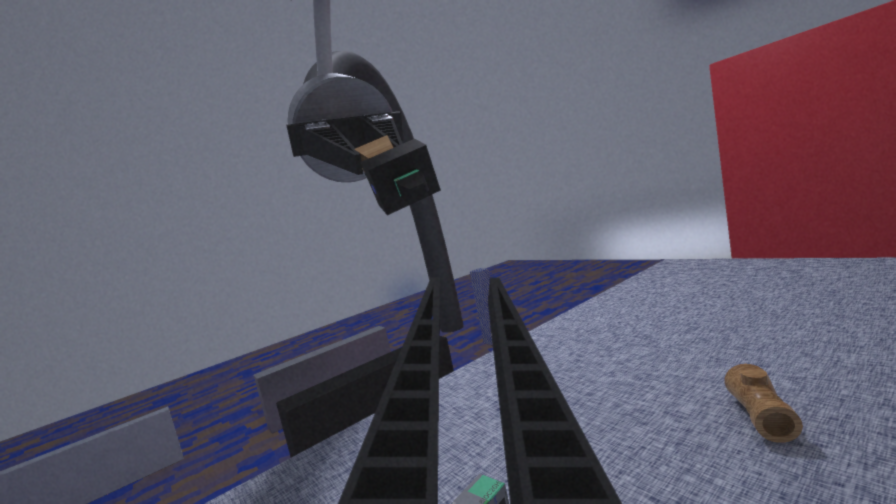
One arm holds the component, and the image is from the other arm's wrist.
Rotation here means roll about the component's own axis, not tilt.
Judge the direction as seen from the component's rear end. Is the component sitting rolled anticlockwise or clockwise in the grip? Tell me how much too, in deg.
15° clockwise
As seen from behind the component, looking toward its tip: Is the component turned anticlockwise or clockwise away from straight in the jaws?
Clockwise
